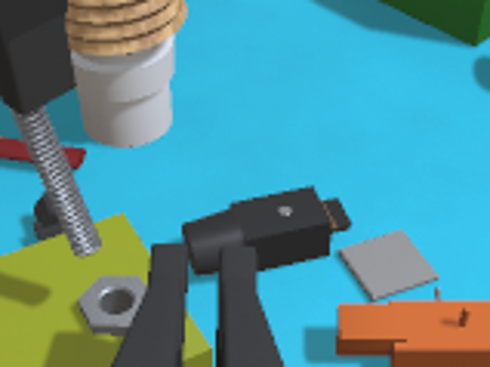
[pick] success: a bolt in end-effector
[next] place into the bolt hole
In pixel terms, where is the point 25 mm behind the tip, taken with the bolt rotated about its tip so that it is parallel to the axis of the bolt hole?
(67, 145)
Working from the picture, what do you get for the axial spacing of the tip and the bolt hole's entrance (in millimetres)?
13.3 mm
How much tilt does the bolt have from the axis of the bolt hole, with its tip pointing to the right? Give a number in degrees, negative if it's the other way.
+11
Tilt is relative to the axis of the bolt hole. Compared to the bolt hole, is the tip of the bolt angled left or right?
Right.
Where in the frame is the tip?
(88, 249)
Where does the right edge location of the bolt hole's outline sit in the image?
(132, 297)
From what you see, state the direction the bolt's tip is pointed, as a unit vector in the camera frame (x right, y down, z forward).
[0.28, 0.81, 0.52]
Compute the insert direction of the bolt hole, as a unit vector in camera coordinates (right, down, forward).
[0.03, 0.66, 0.75]
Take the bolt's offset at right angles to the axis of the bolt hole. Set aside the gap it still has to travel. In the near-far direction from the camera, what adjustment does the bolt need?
Move it nearer the camera.
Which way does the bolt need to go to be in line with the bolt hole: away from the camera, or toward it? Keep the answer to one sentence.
It needs to go toward the camera.
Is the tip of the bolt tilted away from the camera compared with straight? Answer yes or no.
no
